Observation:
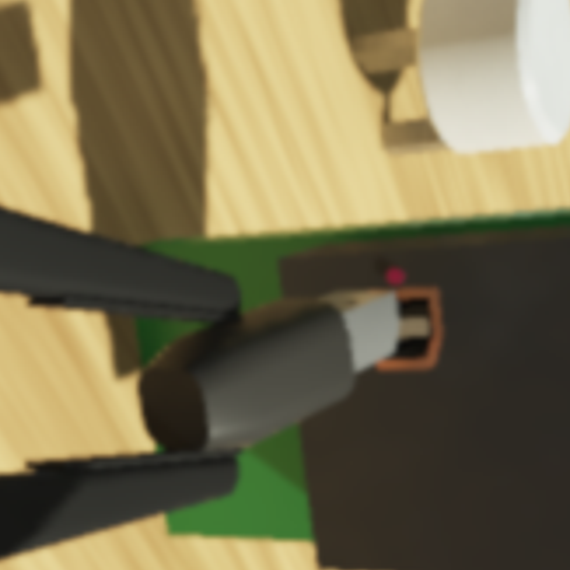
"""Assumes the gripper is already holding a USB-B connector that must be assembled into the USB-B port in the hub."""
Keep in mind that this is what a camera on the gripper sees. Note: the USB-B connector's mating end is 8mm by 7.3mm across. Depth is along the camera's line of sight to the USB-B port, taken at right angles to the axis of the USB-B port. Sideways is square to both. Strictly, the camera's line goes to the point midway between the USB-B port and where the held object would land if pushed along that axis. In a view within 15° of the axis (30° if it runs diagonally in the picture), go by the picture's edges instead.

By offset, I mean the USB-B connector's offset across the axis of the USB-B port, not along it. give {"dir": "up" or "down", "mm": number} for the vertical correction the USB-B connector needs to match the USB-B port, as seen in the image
{"dir": "down", "mm": 2.4}
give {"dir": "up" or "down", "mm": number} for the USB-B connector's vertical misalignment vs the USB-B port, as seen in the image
{"dir": "up", "mm": 2.4}
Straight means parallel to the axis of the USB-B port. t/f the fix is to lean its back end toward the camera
true
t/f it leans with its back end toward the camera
false
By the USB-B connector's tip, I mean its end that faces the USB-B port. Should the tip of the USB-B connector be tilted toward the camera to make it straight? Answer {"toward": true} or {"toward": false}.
{"toward": false}
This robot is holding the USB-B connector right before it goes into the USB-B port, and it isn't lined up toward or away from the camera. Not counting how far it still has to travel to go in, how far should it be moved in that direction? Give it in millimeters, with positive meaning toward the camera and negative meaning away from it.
-1.0 mm
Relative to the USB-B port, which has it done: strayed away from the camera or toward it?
toward
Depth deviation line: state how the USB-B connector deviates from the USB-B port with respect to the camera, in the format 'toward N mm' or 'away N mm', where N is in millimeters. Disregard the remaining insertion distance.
toward 1.0 mm
